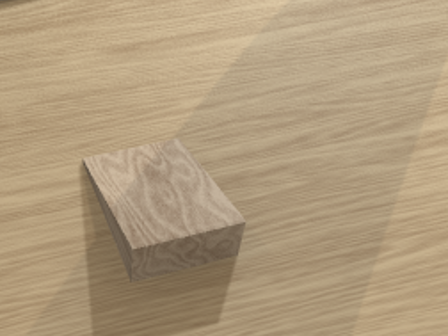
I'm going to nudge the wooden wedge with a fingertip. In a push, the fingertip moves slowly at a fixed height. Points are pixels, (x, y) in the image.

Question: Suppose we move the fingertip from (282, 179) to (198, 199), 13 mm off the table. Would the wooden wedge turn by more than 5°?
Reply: No
